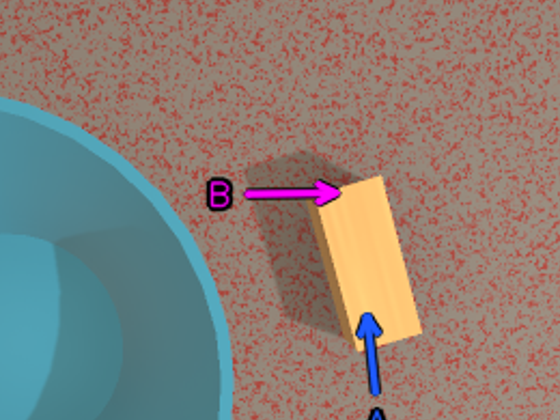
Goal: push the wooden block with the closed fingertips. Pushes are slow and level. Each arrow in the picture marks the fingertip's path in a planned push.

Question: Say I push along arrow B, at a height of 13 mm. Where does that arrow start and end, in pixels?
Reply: From [248, 194] to [335, 192]

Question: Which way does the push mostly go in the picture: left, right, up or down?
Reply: right

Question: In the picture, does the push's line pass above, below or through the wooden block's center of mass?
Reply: Above it

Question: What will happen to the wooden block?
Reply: It slides, and turns clockwise by about 25° (seen from above).
